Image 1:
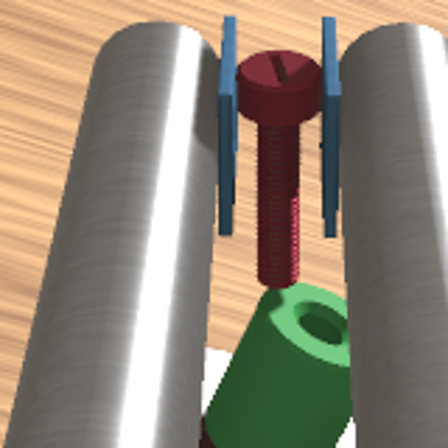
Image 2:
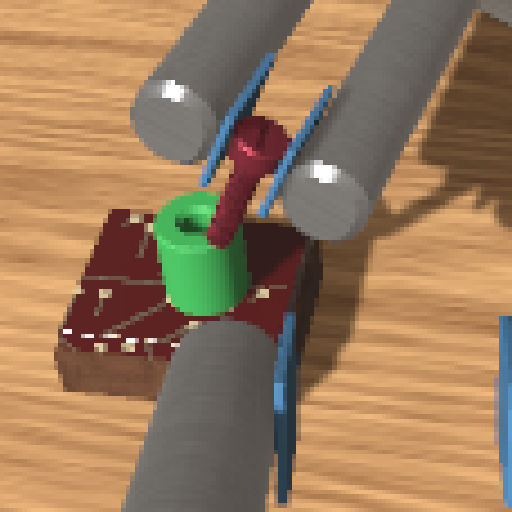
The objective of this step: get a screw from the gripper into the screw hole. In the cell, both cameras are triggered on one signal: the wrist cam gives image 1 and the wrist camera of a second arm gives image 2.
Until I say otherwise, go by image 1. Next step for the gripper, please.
Tilt the screw's back end 21° to the right and 9° away from the viewer, pivoting on its lower end. Shift the screw 5.5 mm to the right and 1.8 mm toward the viewer. Then slide it straight in.
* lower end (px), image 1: [277, 277]
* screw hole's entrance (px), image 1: [323, 323]
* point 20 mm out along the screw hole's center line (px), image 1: [416, 141]
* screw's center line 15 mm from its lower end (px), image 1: [278, 134]
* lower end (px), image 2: [218, 237]
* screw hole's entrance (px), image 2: [196, 219]
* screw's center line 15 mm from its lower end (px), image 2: [249, 168]
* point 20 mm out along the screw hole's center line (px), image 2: [177, 110]
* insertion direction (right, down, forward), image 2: [0.04, 0.72, 0.69]
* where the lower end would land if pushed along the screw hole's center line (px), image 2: [219, 242]
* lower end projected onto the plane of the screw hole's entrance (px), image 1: [274, 285]
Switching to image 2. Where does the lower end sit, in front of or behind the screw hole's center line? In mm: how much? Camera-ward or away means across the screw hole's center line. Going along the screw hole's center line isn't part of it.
5.2 mm in front
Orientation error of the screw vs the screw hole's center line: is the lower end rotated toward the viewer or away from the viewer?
away
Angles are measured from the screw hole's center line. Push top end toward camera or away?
away
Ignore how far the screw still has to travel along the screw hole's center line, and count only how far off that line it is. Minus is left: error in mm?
2.6 mm
